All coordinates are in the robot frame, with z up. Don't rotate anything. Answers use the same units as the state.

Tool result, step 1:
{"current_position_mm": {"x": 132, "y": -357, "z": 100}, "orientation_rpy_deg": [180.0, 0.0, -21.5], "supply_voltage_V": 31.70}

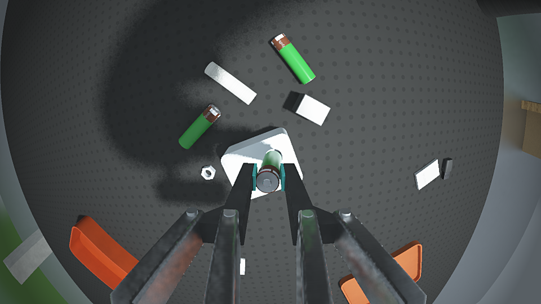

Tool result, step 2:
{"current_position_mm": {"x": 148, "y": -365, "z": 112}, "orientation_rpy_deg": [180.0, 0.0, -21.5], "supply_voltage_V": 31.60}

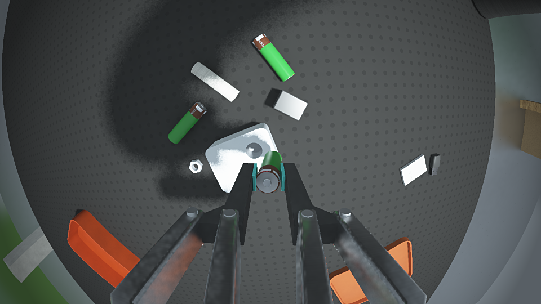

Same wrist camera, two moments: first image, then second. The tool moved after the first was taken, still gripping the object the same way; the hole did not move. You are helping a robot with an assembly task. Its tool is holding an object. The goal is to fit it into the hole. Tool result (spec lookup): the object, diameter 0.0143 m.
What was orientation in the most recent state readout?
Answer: [180.0, 0.0, -21.5]

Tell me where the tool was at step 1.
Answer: {"x": 132, "y": -357, "z": 100}

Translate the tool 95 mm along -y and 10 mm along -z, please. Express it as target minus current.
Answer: {"x": 0, "y": -95, "z": -10}
